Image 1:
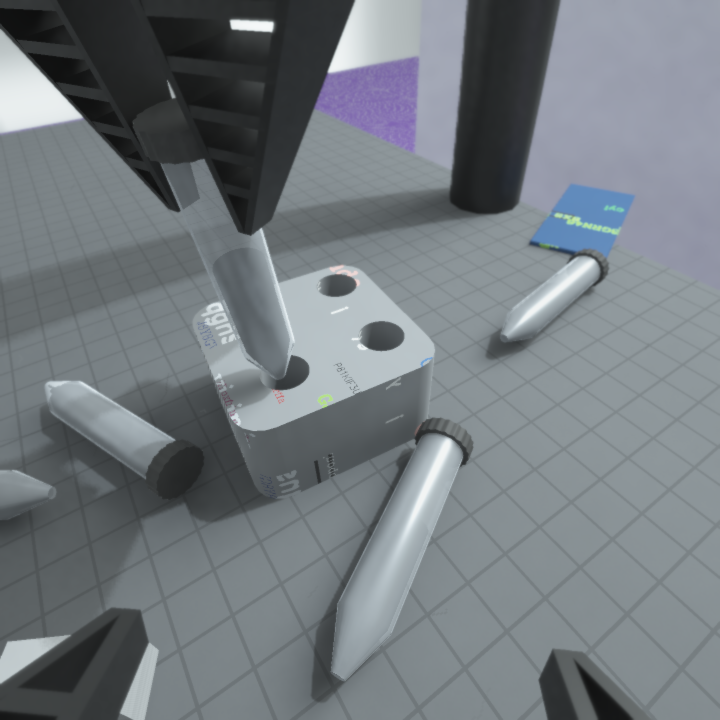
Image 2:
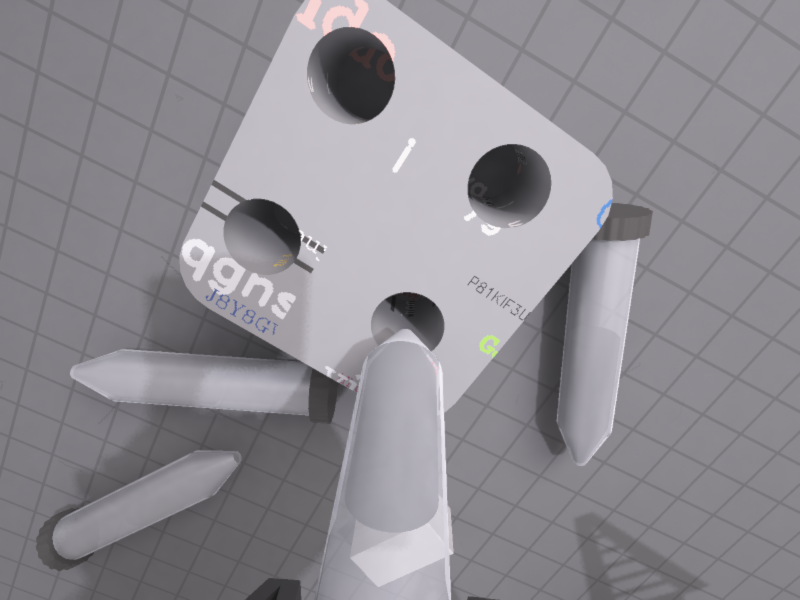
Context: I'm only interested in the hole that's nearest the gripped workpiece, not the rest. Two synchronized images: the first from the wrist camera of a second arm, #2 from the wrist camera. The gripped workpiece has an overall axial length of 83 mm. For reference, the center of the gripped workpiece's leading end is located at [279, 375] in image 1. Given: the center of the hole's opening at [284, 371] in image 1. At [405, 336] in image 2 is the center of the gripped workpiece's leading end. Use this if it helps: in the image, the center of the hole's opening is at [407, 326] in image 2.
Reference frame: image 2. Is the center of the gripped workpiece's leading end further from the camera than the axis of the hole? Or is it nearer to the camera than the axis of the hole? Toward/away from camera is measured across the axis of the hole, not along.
further
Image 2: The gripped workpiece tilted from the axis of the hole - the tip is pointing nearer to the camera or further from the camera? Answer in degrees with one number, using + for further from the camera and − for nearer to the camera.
-6.1
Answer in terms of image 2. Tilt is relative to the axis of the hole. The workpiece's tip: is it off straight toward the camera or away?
Toward, by 6.1°.
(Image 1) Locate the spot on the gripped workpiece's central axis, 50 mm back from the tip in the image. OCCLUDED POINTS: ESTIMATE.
[234, 250]
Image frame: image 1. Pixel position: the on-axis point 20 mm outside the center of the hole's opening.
[275, 326]
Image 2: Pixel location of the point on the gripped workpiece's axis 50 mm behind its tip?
[389, 525]
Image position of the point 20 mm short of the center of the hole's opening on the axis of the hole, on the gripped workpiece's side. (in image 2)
[404, 370]
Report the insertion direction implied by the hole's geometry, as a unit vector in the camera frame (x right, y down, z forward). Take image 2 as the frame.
[0.04, -0.37, 0.93]
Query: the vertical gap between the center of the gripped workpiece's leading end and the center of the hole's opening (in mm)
0.4 mm
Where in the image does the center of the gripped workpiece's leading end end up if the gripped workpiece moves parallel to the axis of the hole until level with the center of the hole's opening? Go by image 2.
[405, 335]
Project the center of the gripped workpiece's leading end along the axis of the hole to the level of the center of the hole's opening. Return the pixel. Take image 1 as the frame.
[279, 375]
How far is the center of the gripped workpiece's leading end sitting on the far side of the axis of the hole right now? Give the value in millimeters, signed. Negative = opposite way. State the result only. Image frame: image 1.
-1.3
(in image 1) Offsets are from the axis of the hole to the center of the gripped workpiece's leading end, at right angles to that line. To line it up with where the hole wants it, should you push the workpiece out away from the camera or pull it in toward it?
Push out
